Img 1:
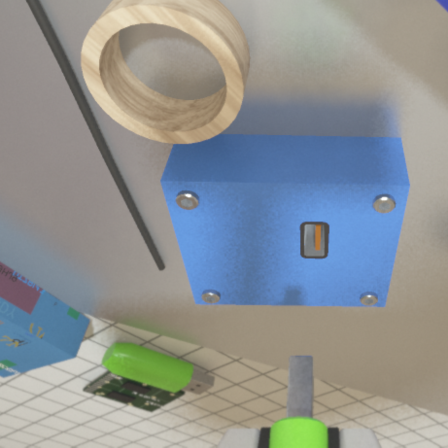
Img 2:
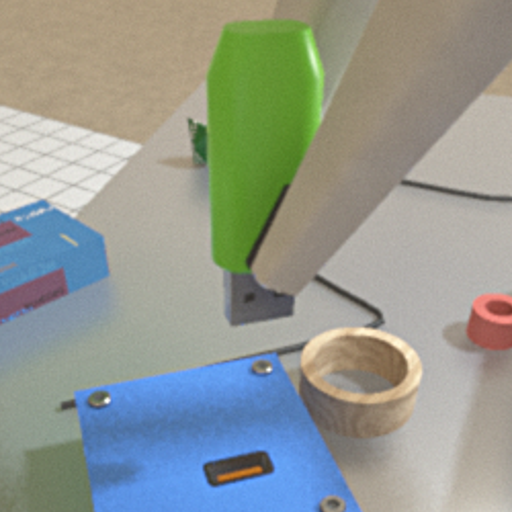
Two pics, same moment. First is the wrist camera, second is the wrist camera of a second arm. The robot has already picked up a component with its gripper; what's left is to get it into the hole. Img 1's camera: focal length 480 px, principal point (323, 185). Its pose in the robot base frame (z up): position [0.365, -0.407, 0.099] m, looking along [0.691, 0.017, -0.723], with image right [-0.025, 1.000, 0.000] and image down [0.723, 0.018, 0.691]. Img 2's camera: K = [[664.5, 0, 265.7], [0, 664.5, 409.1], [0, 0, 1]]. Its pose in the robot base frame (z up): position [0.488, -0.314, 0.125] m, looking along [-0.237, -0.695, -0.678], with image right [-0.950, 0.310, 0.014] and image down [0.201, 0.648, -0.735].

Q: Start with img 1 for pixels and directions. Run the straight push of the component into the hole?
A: Not yet. Move the component 2.0 mm right and 5.0 mm farther from the camera. Then slide it straight in.
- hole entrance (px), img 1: (314, 240)
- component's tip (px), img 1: (302, 370)
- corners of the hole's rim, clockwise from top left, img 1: (304, 224), (325, 224), (323, 256), (304, 255)
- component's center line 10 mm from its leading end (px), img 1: (300, 422)
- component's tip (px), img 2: (259, 315)
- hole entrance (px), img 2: (238, 468)
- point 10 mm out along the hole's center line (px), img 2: (237, 435)
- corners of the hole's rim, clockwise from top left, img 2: (206, 466), (263, 453), (270, 470), (213, 483)
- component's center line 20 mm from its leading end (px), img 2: (261, 212)
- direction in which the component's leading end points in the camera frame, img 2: [-0.03, 0.74, 0.67]
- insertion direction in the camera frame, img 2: [-0.01, 0.73, 0.68]
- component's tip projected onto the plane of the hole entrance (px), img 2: (257, 456)
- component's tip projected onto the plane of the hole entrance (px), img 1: (306, 228)
